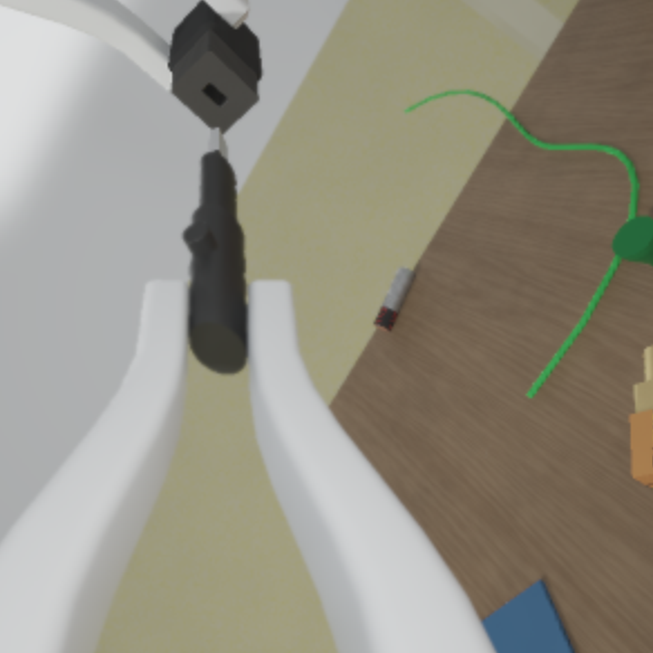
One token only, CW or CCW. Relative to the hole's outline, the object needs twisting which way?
CCW
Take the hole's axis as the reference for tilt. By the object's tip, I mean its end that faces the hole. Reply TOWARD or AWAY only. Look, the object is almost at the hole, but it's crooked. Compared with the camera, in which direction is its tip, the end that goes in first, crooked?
TOWARD
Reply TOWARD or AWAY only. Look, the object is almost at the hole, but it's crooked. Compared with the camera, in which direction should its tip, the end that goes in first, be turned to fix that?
AWAY
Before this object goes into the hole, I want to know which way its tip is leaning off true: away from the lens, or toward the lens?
Toward the lens
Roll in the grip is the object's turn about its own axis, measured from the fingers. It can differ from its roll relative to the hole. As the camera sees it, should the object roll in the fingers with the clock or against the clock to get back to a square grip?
with the clock
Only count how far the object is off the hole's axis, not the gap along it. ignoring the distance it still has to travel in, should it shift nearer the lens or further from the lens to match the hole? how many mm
nearer the lens, 0.9 mm
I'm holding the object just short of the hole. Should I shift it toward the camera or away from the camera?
I should shift it toward the camera.
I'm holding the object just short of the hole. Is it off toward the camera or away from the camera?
It's off away from the camera.
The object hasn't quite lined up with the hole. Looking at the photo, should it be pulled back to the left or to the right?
It should be pulled back to the left.
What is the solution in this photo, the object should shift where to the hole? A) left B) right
A
